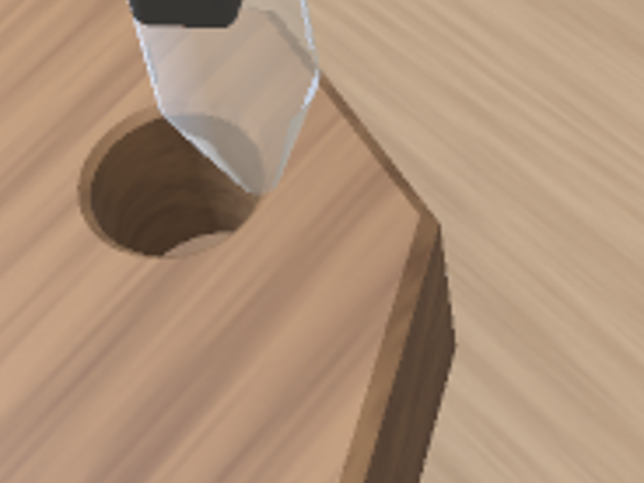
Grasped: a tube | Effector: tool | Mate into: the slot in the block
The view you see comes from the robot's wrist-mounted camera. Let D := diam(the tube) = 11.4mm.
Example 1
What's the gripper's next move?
Swing the tube's top 4.1 deg to the near side, pivoting on its leading end. Shift the tube 6.2 mm left and 10.1 mm to the far side. Then slide it straight in.
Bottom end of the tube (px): (260, 179)
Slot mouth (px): (174, 176)
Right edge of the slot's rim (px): (260, 150)
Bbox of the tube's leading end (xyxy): [241, 164, 279, 194]
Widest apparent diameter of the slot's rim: 179 px
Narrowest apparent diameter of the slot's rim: 137 px
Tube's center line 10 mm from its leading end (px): (237, 82)
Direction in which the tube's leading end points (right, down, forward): [0.18, 0.70, 0.69]
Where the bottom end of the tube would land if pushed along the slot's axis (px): (279, 250)
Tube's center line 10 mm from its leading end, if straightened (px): (236, 90)
